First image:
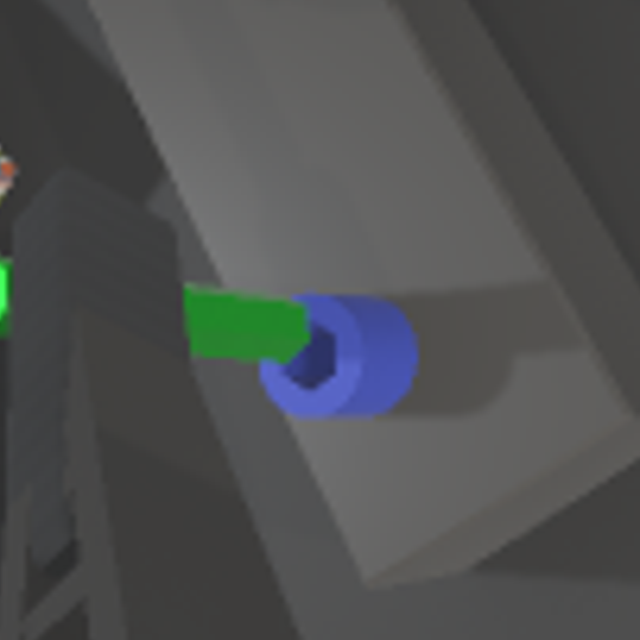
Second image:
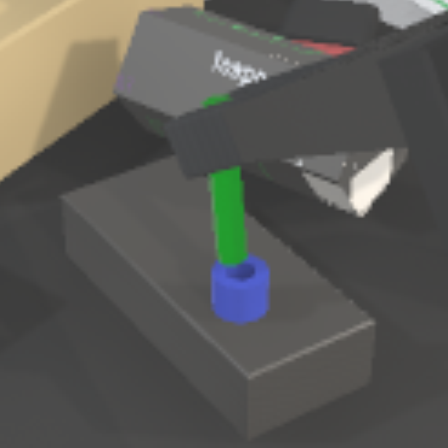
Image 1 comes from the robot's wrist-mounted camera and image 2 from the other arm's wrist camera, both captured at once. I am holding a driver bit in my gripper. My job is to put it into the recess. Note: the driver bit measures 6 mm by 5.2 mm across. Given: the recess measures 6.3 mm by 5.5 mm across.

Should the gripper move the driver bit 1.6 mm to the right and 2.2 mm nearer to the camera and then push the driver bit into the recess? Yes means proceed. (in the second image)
No. Tilt the driver bit's back end 4 degrees to the right and 3 degrees nearer to the camera, pivoting on its leading end. Twist it 11 degrees clockwise, as seen from its back end. Then make that move, and push it straight in.

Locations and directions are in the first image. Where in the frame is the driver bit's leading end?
[286, 329]

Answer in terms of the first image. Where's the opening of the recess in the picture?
[309, 355]

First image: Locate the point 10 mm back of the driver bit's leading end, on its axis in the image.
[204, 320]

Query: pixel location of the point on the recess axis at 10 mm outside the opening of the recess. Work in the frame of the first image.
[235, 354]

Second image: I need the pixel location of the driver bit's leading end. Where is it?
[231, 258]

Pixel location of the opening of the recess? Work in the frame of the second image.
[240, 271]

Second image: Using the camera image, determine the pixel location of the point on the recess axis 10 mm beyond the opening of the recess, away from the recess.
[241, 227]

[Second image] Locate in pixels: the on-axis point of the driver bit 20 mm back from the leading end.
[223, 165]

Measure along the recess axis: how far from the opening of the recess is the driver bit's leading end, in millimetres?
1.2 mm

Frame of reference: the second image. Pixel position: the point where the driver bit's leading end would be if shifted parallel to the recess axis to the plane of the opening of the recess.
[231, 263]

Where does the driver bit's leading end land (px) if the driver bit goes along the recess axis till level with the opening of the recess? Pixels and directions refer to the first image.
[295, 329]

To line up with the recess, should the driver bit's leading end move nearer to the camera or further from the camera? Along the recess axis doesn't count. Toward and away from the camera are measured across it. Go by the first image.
nearer
